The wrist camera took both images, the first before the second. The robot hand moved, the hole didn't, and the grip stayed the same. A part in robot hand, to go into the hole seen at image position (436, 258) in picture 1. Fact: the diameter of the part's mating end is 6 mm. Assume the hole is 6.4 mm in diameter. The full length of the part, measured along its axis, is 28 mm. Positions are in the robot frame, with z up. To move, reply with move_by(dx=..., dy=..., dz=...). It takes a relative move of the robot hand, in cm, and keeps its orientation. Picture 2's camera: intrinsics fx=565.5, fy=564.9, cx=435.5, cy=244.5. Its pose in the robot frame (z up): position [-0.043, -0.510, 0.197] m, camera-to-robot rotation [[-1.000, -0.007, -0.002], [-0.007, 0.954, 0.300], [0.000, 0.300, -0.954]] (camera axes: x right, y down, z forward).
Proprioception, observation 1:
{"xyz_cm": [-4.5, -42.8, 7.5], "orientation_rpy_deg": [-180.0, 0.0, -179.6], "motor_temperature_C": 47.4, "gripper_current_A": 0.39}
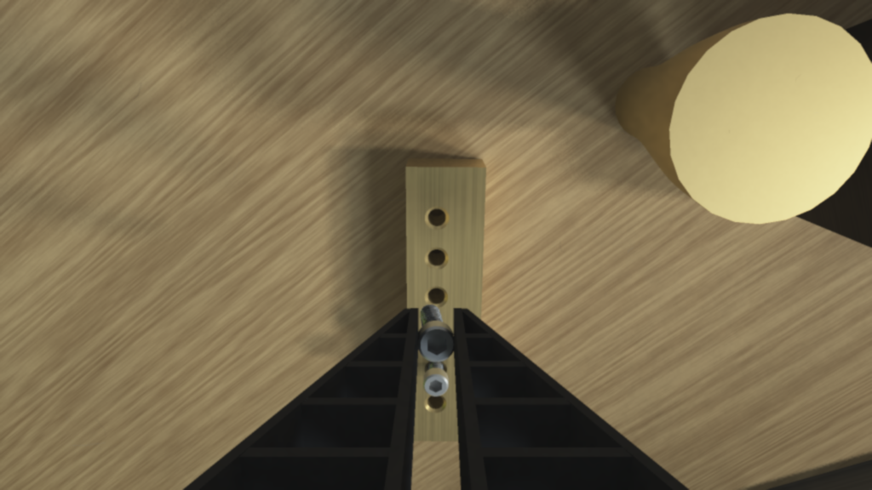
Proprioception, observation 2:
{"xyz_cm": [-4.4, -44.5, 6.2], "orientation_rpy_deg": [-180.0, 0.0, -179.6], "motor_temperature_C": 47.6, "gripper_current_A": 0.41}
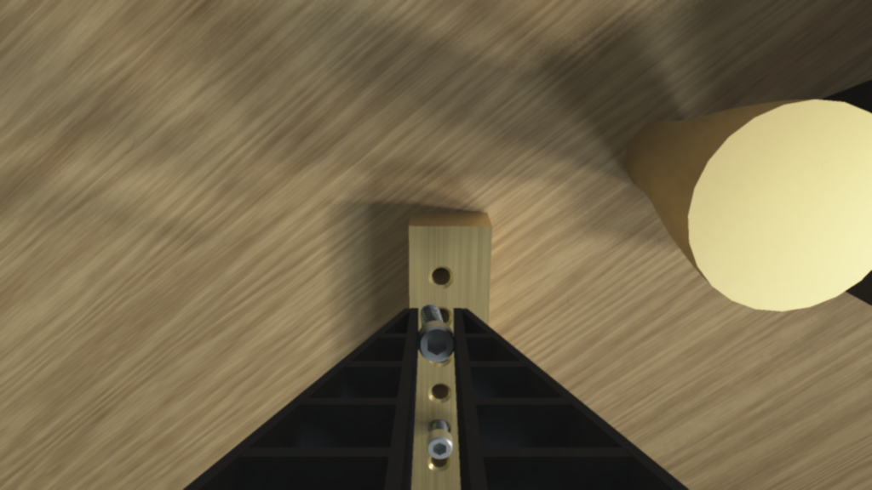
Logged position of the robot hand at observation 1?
[-4.5, -42.8, 7.5]
